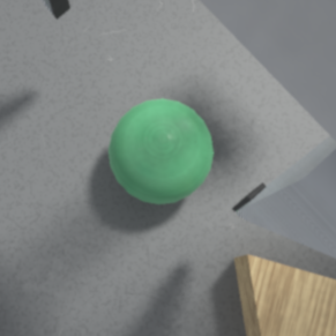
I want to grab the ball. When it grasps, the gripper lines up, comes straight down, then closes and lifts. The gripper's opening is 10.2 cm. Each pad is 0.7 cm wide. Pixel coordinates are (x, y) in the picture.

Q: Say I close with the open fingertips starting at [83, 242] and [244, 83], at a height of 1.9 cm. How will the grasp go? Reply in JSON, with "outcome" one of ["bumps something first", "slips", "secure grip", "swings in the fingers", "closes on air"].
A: {"outcome": "secure grip"}
